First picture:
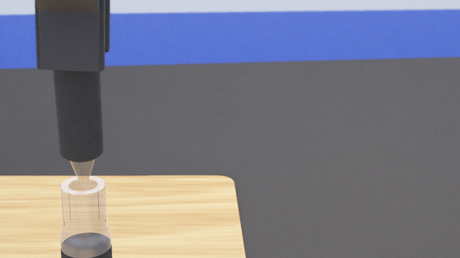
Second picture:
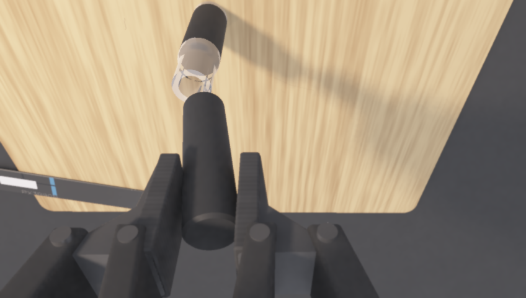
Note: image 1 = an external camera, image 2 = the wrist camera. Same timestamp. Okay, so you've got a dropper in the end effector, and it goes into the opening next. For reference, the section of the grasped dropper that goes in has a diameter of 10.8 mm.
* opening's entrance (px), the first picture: (83, 184)
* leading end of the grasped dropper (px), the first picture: (84, 186)
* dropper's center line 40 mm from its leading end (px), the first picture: (78, 93)
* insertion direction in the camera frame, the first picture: [-0.03, 0.93, 0.36]
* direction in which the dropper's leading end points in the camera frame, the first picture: [-0.05, 0.86, 0.50]
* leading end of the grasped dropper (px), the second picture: (202, 87)
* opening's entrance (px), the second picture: (191, 87)
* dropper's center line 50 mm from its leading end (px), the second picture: (208, 168)
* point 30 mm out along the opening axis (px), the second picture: (179, 131)
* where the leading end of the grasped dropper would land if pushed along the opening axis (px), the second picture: (203, 85)
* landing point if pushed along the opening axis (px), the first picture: (84, 190)
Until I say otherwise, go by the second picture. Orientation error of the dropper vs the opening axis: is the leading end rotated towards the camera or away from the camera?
away
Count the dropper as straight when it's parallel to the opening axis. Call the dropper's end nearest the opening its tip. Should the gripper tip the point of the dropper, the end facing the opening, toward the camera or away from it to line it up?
Toward the camera
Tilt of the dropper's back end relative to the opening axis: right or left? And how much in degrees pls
right, 8°
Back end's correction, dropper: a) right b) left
b
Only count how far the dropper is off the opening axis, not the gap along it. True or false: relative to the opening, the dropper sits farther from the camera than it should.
False
